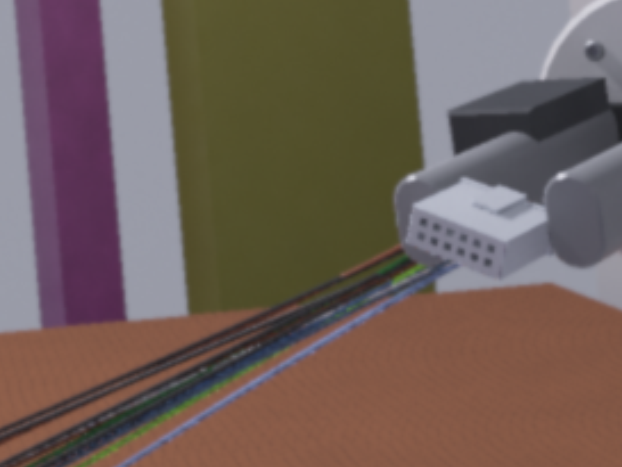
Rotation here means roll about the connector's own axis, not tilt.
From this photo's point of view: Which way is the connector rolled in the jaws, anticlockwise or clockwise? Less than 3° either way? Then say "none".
Clockwise
